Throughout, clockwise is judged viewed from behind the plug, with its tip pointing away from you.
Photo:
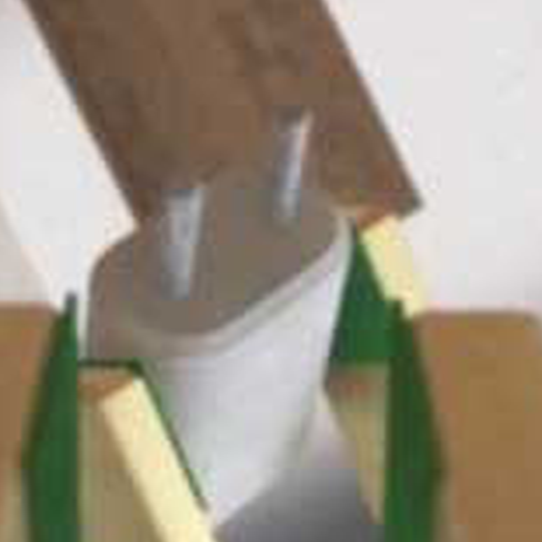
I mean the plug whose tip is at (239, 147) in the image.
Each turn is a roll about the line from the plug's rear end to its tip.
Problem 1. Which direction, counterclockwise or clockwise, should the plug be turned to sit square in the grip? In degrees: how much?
3° counterclockwise
